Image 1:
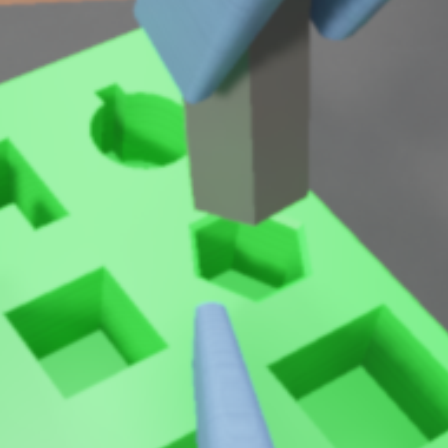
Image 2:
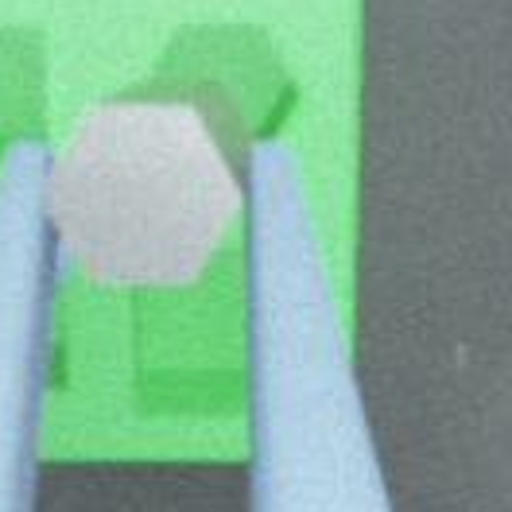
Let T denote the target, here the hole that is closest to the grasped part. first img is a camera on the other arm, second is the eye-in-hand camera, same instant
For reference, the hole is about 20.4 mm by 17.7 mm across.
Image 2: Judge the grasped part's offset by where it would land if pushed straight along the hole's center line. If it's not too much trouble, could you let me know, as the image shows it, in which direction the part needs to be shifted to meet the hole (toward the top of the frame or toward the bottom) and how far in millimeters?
Toward the top of the frame, 1.7 mm

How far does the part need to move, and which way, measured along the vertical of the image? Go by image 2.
1.7 mm toward the top

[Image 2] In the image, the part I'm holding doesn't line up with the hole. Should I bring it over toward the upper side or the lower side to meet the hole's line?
upper

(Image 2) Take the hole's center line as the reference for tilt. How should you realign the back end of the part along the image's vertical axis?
Tilt it down

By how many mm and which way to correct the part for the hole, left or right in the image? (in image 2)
5.3 mm right

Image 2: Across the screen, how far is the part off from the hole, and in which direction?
5.3 mm to the left

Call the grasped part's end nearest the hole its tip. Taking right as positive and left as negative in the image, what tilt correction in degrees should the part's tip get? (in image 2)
-5°

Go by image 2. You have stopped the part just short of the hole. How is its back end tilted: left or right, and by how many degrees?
Left, 5°

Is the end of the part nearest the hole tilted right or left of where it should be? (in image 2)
right
